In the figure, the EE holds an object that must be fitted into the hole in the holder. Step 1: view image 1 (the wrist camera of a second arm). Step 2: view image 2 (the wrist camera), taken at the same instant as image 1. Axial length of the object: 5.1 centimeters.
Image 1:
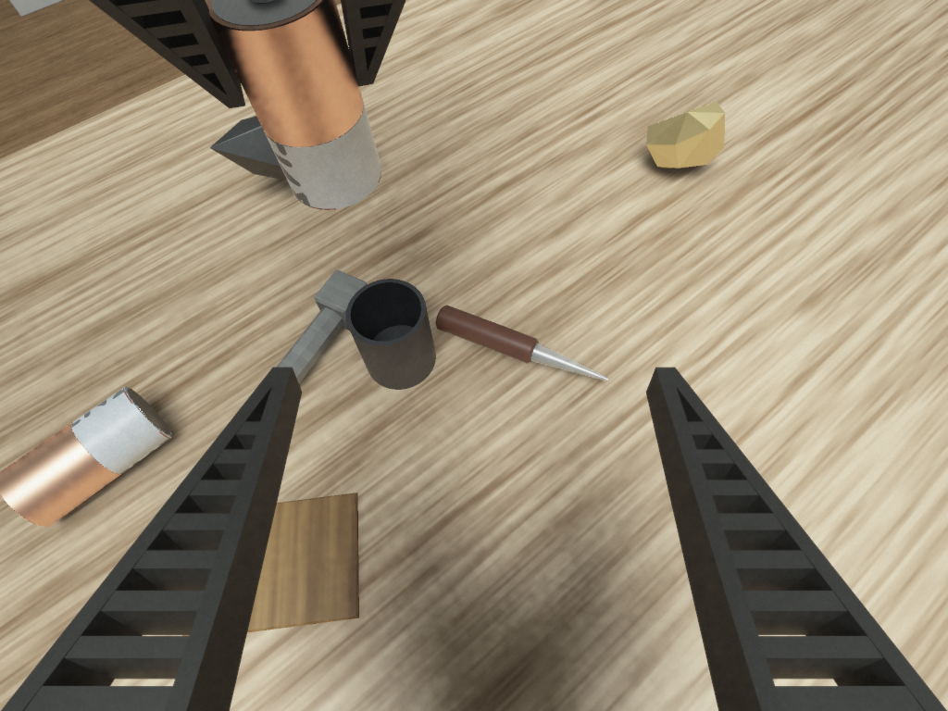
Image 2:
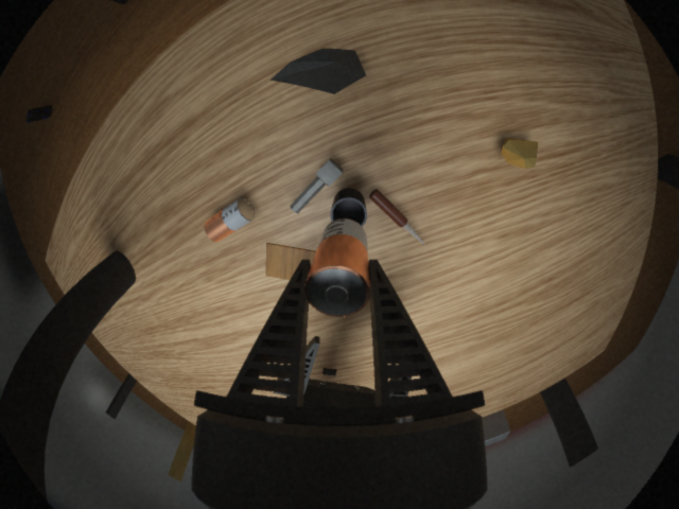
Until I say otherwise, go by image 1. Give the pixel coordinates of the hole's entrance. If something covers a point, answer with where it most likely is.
(385, 310)
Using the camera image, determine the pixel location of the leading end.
(336, 177)
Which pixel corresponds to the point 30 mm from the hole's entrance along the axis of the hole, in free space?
(369, 259)
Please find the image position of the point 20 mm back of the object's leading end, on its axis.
(314, 116)
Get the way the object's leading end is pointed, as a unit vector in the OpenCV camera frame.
[0.07, 0.49, 0.87]
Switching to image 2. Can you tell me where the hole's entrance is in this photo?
(348, 215)
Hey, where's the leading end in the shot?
(344, 239)
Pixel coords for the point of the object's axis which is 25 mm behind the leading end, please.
(341, 261)
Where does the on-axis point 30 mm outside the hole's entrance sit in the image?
(348, 229)
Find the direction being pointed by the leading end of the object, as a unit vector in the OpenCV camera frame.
[0.08, -0.48, 0.87]
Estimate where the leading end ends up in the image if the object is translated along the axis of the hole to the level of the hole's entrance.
(346, 208)
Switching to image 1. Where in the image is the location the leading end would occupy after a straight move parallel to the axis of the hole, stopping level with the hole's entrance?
(377, 299)
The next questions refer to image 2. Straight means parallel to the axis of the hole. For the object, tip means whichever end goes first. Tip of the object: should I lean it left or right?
Left.
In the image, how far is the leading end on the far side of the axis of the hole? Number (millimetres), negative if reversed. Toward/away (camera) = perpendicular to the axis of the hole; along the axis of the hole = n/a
-6
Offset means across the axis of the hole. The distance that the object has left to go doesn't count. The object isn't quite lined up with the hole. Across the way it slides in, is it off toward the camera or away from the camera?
toward
